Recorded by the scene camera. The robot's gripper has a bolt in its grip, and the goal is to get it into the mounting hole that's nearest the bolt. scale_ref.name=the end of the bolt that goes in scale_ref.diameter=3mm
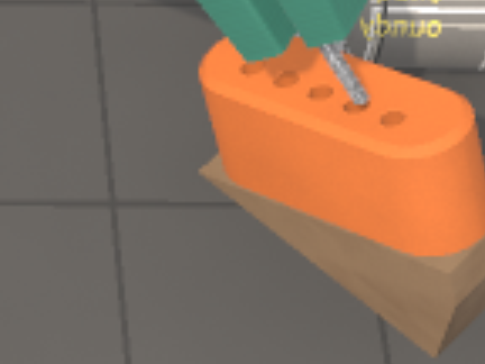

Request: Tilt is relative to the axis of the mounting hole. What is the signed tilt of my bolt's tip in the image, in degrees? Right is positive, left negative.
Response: 17°
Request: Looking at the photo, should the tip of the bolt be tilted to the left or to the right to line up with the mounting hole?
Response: To the left.
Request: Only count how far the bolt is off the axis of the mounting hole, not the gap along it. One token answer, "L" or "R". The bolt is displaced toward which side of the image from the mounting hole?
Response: R
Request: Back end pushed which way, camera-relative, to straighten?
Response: Toward the camera.
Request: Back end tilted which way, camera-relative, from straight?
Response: Away from the camera.
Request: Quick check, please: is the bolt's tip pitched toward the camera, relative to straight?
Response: Yes
